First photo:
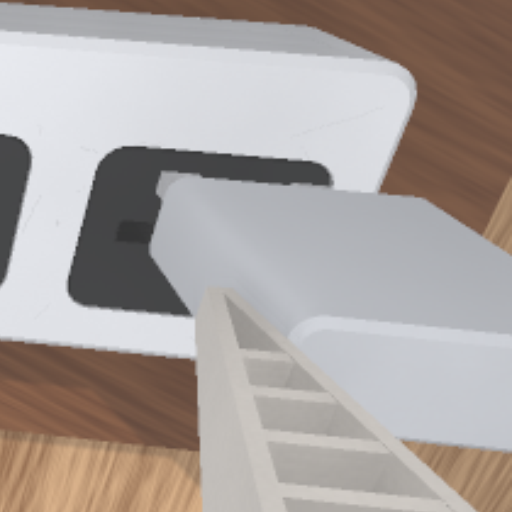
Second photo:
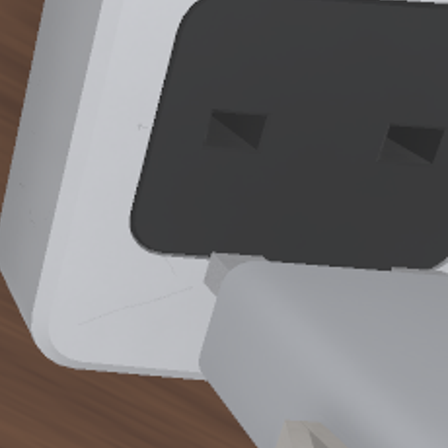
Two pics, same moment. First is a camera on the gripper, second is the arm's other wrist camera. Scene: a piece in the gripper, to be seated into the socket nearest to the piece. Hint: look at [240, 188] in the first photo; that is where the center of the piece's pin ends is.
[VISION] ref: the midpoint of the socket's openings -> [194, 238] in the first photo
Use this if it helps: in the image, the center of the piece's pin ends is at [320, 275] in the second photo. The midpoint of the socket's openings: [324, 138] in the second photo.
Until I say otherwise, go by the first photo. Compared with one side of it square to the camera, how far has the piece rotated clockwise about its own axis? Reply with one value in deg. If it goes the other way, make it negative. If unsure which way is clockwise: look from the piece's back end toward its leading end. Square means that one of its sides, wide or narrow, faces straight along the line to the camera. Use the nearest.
-35
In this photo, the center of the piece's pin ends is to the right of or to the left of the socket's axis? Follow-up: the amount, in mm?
Right, 0.9 mm
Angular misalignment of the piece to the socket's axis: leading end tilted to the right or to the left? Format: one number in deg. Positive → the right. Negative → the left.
0
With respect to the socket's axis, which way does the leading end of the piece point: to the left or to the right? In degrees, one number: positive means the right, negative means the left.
0
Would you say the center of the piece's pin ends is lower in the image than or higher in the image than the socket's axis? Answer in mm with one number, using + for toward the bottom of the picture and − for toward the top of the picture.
-14.5
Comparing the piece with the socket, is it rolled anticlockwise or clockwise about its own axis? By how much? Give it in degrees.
0 degrees
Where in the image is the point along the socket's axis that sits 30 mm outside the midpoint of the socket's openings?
[256, 312]
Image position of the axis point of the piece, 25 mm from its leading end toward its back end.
[303, 247]
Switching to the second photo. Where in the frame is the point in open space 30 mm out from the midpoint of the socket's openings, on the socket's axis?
[435, 211]
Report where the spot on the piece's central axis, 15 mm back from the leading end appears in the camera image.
[373, 321]
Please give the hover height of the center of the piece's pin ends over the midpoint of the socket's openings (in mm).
10.9 mm
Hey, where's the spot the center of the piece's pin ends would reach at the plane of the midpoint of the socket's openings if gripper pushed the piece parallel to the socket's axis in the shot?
[288, 246]
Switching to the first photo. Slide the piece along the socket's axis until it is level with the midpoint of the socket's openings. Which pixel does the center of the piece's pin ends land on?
[217, 167]
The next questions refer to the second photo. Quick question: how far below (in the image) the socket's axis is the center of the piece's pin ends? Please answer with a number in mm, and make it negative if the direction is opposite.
14.5
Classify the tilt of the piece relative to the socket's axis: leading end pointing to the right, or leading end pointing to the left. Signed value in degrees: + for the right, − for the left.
0
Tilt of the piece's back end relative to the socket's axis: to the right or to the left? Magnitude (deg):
0 degrees
